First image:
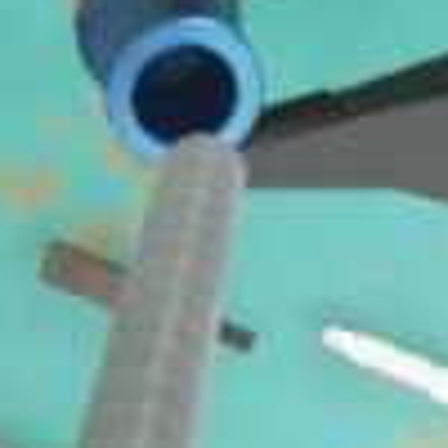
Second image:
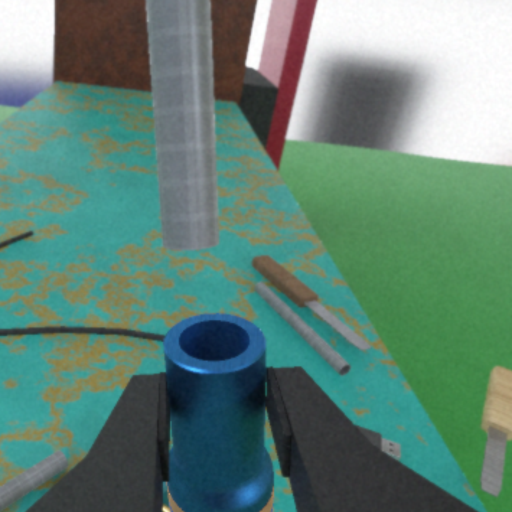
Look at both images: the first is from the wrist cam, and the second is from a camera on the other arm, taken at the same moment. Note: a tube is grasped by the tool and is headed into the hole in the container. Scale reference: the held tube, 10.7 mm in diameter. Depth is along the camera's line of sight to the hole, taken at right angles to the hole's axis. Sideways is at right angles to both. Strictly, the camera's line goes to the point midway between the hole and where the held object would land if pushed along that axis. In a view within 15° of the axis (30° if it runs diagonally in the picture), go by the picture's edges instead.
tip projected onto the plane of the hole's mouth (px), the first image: (183, 122)
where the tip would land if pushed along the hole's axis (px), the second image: (196, 337)
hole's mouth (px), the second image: (213, 339)

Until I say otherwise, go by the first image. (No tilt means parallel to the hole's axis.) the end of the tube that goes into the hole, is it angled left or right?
right

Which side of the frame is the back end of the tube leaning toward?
Left
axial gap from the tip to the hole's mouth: 21.4 mm
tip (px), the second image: (190, 243)
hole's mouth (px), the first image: (184, 96)
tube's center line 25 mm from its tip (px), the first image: (181, 260)
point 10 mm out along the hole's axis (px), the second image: (212, 297)
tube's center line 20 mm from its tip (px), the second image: (185, 134)
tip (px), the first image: (202, 175)

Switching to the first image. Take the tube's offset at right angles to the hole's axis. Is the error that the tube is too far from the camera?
Yes

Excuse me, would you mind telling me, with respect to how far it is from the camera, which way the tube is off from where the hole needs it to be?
Too far from the camera
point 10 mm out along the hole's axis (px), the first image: (193, 118)

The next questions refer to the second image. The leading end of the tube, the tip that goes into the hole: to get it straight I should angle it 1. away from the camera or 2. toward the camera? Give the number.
1

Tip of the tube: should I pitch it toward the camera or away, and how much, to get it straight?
Away, 12°
